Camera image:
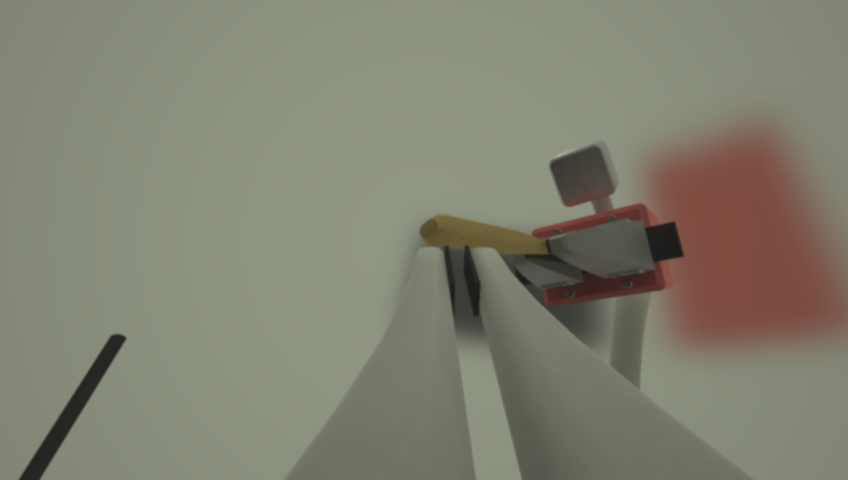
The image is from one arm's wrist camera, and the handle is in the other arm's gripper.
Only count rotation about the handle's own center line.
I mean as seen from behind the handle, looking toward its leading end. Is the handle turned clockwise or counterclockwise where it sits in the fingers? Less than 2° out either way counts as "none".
clockwise
